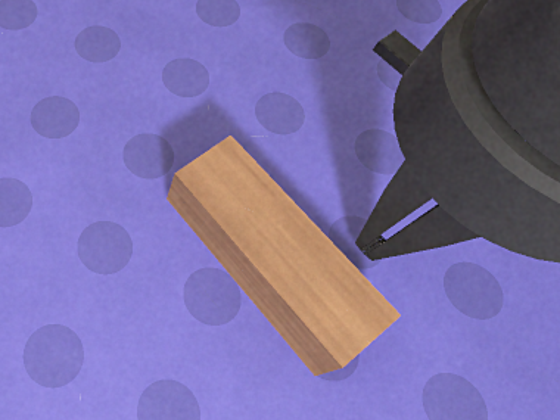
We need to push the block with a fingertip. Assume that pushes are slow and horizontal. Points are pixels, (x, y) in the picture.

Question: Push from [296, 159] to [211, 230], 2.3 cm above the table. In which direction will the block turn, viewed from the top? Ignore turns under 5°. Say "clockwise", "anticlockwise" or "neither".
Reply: anticlockwise
